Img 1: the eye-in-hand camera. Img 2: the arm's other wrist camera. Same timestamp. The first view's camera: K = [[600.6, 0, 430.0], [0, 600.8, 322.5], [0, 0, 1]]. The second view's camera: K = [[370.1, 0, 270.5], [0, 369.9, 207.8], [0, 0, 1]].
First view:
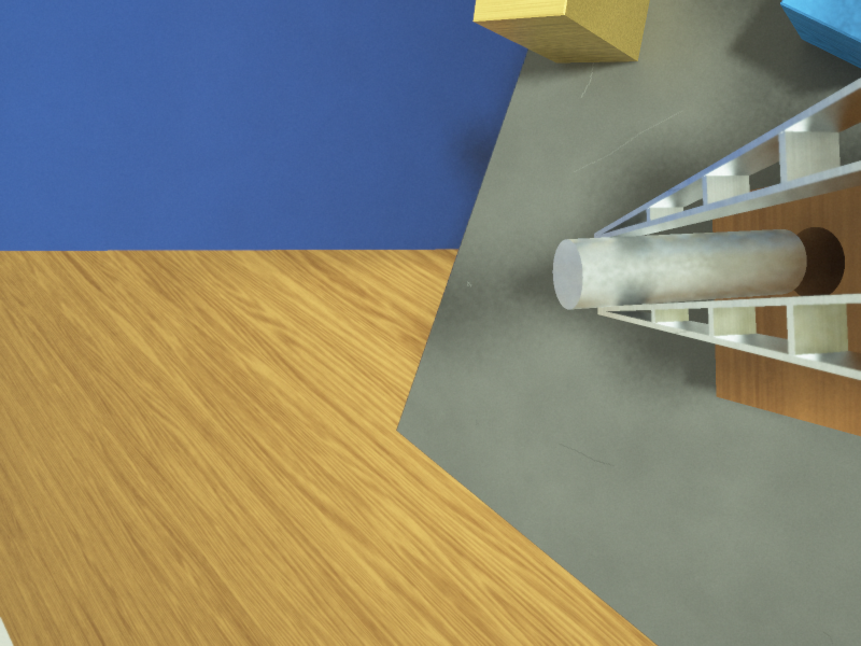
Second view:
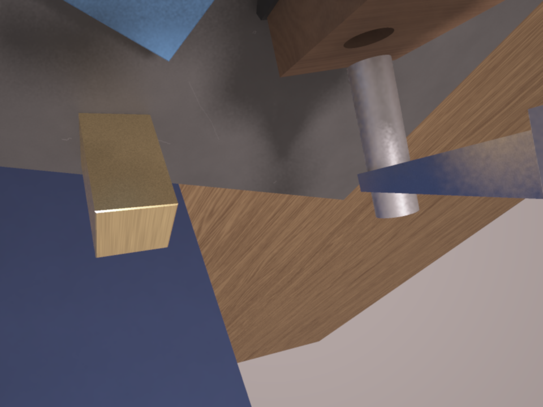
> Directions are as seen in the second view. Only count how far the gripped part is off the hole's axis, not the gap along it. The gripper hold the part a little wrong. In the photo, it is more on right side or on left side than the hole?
Left side
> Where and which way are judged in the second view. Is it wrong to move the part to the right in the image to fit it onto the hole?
No
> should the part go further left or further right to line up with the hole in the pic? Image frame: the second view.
further right
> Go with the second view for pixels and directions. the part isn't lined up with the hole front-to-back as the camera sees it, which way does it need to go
forward, toward the camera
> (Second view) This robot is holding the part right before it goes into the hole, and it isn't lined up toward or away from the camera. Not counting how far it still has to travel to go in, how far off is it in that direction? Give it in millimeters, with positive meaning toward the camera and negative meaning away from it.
-0.7 mm
